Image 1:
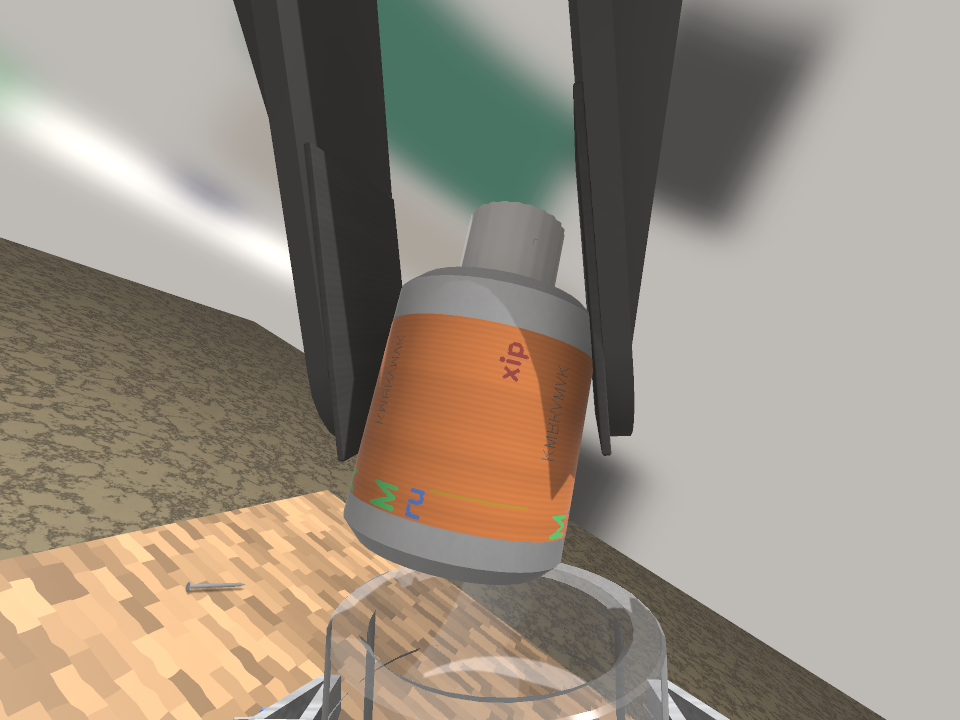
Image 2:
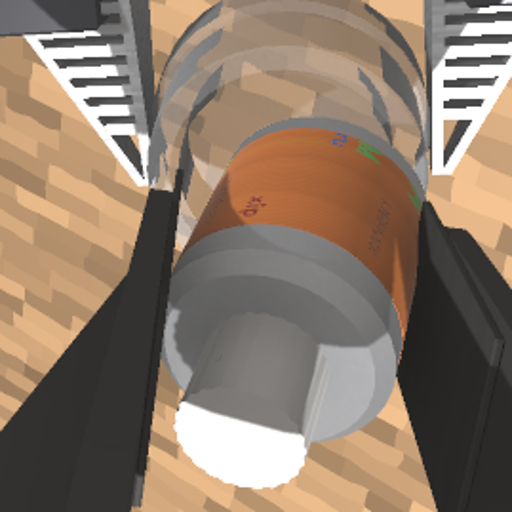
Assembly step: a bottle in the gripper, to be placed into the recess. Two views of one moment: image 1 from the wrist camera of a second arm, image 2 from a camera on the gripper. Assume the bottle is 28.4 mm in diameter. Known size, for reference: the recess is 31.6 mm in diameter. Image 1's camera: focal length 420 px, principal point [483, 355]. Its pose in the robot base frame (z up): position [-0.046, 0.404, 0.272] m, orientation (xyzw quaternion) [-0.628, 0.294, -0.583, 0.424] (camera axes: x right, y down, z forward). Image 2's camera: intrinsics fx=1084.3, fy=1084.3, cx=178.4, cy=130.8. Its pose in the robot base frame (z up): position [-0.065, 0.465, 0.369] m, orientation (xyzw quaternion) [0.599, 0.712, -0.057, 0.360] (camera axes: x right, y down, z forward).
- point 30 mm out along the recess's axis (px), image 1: [496, 375]
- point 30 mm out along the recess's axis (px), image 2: [275, 295]
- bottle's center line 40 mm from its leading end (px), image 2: [252, 400]
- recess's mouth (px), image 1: [494, 607]
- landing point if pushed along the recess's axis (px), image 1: [448, 608]
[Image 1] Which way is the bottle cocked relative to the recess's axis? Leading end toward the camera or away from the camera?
toward
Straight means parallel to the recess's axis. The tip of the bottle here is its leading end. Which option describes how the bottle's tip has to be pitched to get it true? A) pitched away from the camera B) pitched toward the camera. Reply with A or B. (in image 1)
A
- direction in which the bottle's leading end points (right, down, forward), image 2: [0.31, -0.49, 0.81]
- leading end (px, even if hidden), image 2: [325, 199]
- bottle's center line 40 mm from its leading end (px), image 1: [509, 263]
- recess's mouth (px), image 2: [285, 177]
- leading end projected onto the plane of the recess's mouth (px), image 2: [325, 173]
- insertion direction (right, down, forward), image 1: [-0.01, 0.99, -0.12]
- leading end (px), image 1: [449, 545]
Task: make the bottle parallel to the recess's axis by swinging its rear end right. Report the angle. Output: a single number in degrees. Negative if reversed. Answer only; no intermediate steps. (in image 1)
-11.2
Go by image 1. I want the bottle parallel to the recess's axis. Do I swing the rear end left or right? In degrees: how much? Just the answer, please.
left, 11.2°
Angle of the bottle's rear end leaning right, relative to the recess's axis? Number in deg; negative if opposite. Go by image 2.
-10.7
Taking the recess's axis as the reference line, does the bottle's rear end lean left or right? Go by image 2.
left
